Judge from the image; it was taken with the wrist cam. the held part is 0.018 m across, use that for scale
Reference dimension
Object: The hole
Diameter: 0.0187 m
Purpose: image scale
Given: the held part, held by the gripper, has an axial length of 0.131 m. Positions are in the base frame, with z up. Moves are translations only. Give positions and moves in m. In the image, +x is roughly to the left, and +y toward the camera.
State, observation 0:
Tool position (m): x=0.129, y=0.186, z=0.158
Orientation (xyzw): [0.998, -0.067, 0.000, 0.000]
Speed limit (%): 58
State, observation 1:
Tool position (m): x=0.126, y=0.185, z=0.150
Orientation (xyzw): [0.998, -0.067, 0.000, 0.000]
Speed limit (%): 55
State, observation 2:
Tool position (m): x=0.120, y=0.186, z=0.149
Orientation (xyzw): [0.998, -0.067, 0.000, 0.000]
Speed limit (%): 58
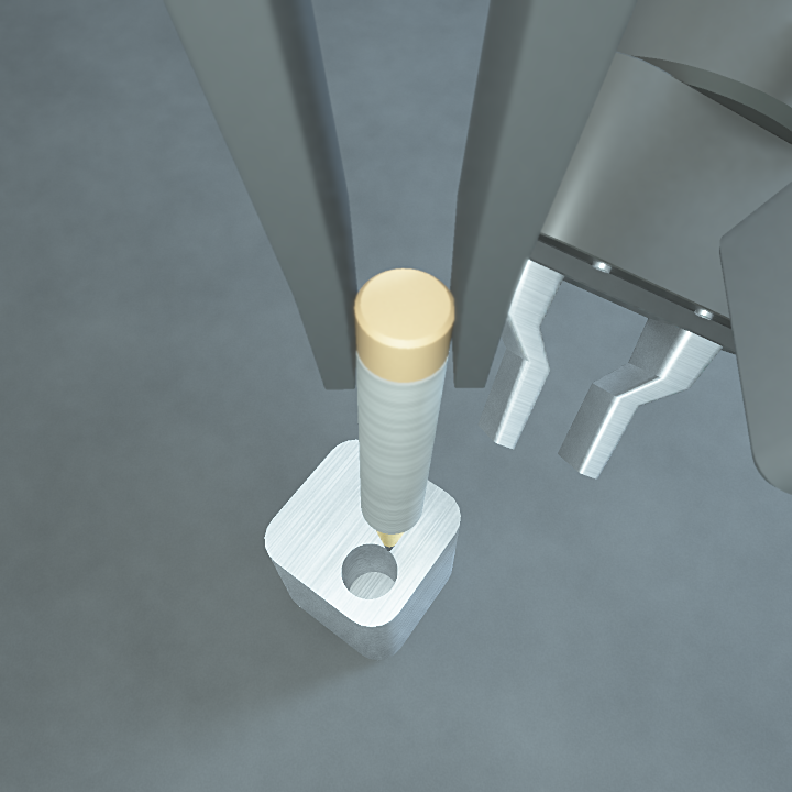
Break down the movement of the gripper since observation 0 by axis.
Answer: x=-0.009, y=0.000, z=-0.009
